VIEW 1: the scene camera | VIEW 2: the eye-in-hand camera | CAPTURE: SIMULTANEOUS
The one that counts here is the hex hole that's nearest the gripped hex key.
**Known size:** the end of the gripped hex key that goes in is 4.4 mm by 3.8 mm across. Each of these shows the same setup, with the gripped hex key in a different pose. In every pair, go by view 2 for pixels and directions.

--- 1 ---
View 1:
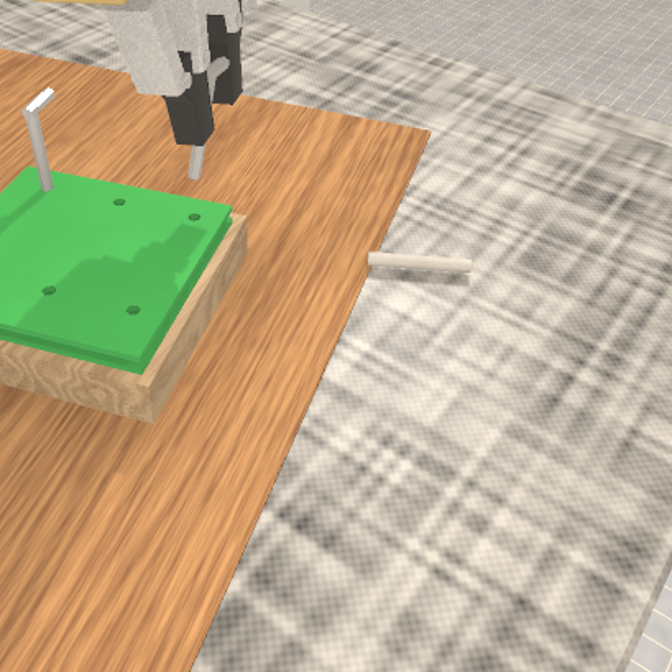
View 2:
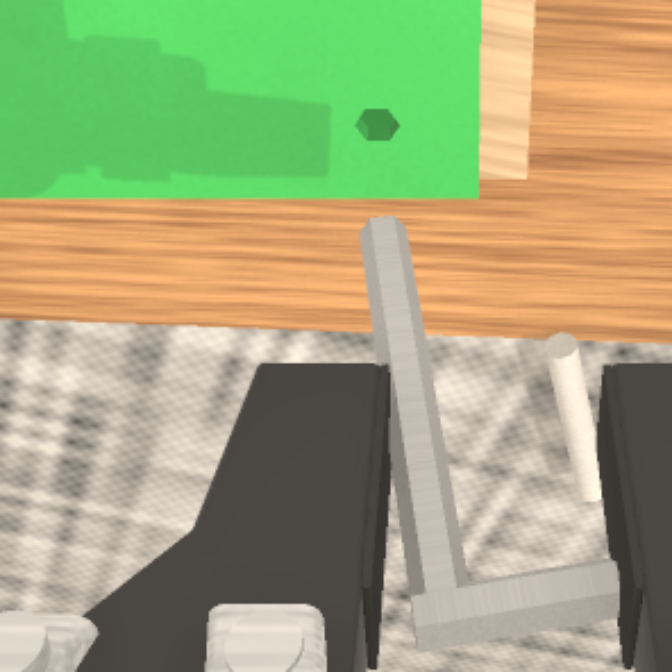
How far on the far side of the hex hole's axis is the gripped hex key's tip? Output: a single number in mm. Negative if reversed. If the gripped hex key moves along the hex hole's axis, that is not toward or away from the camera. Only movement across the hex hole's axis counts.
0.0
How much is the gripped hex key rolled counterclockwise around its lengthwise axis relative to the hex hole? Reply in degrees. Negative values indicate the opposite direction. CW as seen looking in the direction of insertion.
0
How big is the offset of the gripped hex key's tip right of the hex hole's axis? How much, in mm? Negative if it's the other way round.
+1.4
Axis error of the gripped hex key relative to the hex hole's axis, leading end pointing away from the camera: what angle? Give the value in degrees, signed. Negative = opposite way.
-7
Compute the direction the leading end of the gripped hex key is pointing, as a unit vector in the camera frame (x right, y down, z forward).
[-0.18, -0.72, 0.67]

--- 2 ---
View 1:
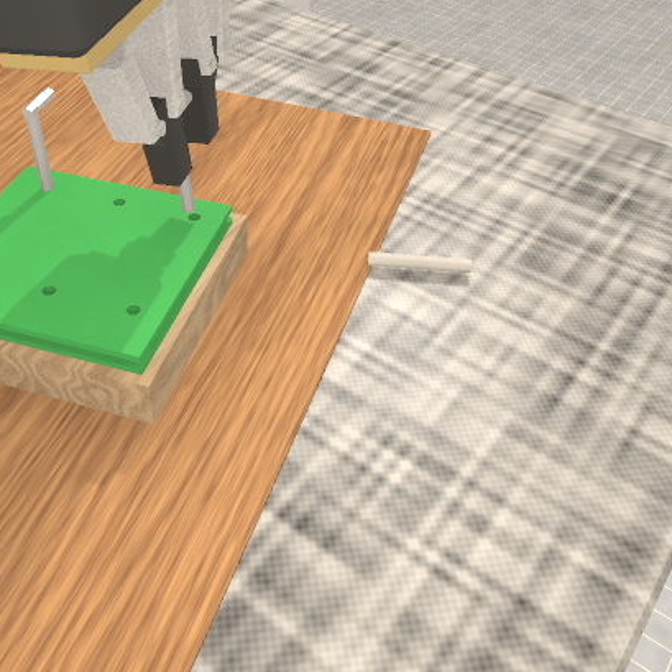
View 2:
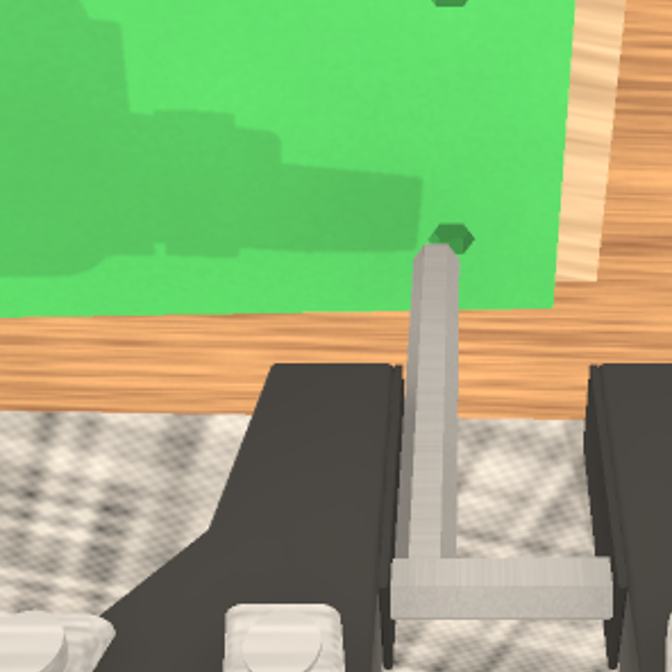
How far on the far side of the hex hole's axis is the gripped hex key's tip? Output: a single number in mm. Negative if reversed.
-1.2
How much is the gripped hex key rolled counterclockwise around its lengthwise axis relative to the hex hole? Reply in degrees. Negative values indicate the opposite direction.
0
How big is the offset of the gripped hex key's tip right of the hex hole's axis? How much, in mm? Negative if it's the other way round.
-1.5
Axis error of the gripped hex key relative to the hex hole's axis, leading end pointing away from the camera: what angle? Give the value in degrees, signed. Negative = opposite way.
+5
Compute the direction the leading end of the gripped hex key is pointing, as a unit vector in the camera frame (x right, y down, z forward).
[-0.01, -0.55, 0.83]

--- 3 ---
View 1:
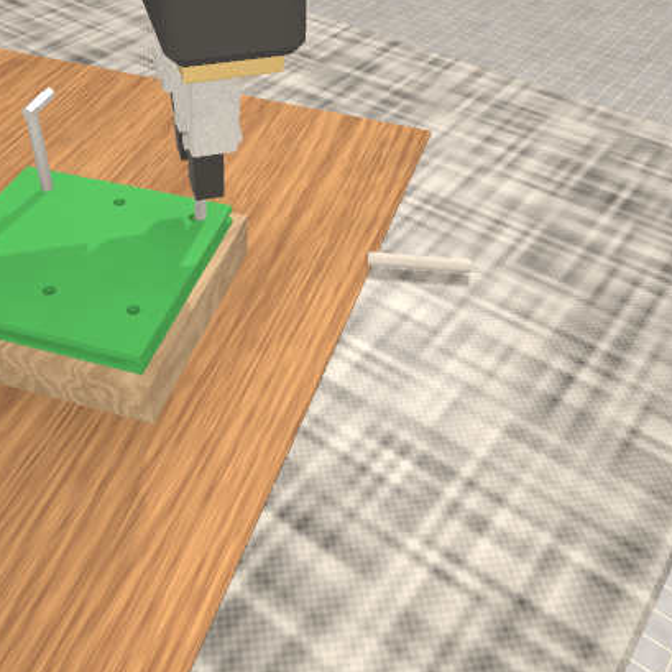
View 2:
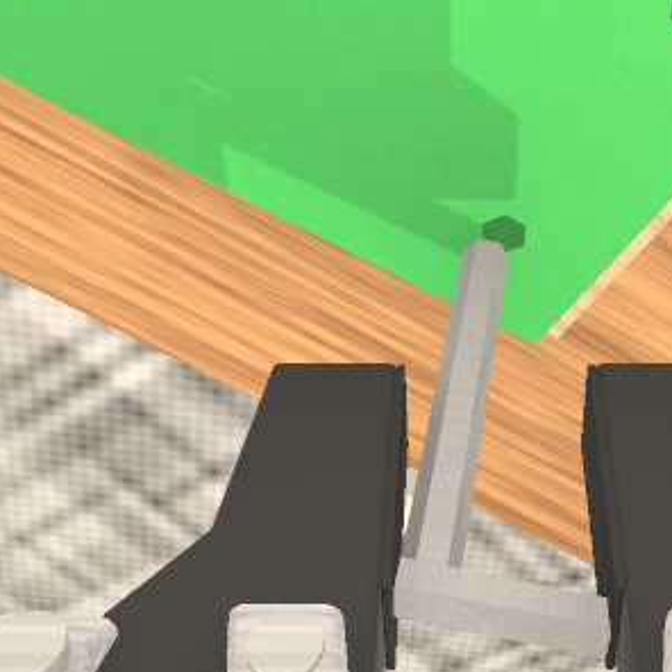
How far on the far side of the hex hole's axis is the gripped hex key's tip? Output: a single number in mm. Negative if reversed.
+1.7
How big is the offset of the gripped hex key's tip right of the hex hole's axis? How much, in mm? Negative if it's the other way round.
-1.6
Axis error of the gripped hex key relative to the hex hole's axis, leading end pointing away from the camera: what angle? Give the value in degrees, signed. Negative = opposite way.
-2
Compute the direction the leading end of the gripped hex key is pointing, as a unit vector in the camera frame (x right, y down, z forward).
[0.12, -0.58, 0.81]

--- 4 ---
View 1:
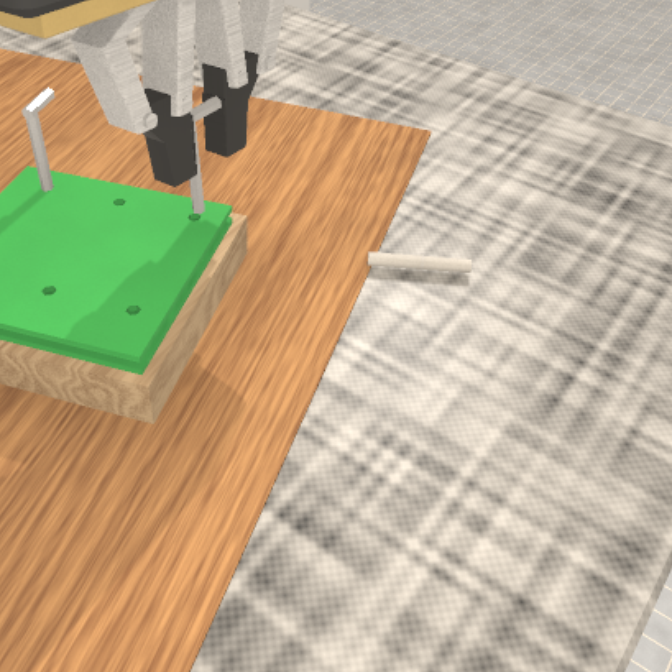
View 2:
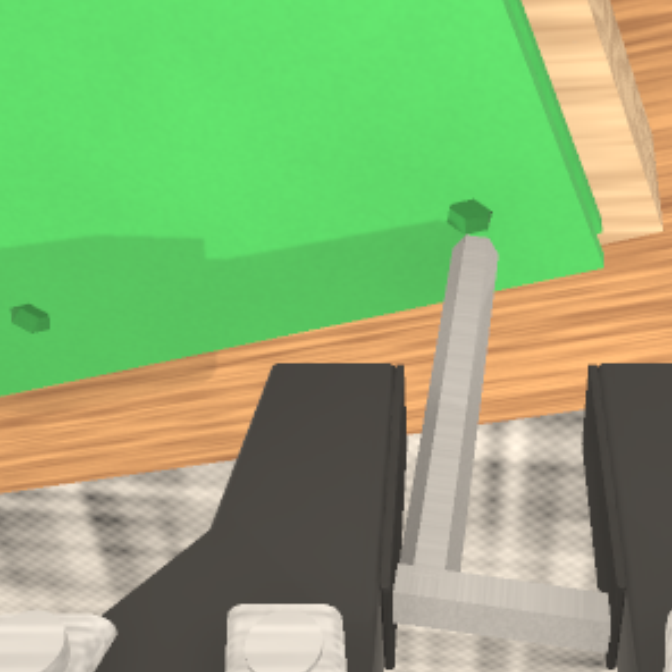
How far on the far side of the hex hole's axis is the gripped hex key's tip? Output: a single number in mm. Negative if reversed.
+1.5
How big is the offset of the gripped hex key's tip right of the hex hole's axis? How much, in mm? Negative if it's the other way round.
+0.9
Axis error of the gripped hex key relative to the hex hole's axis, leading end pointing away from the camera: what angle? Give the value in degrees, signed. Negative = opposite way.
+1
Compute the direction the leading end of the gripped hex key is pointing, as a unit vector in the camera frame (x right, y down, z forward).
[0.10, -0.60, 0.79]

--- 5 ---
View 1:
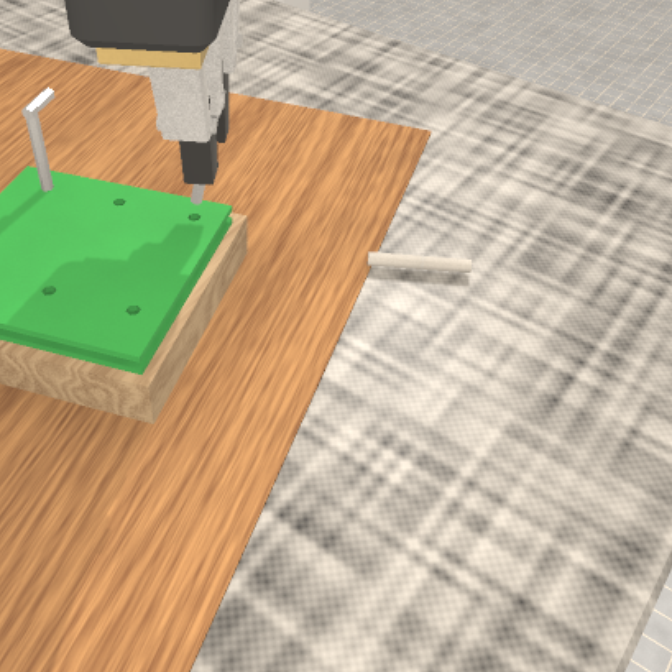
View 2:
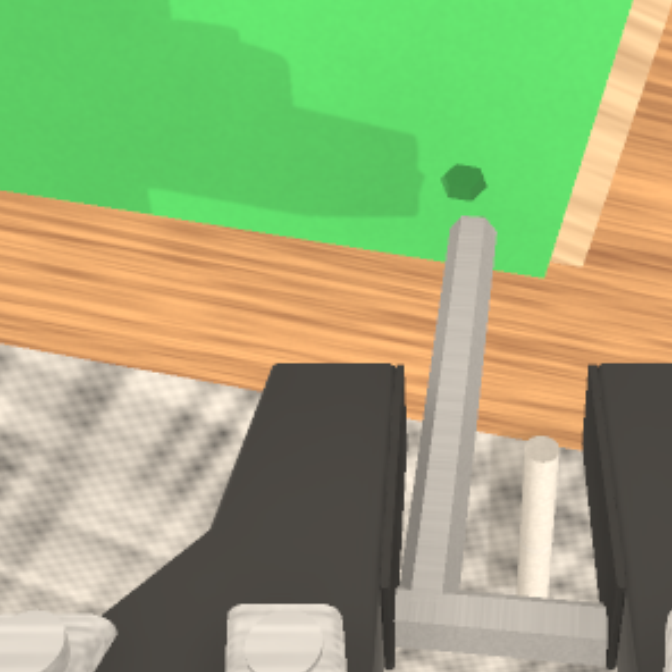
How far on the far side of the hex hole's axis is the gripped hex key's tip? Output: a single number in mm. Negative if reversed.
+0.8
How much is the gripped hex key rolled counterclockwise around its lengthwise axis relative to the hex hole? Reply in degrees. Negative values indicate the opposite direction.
+12
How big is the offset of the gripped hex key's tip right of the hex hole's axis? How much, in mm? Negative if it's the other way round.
+0.9
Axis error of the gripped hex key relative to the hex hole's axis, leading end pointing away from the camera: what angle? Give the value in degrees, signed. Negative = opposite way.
-13
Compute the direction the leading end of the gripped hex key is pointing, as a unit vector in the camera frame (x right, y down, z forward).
[0.09, -0.72, 0.69]
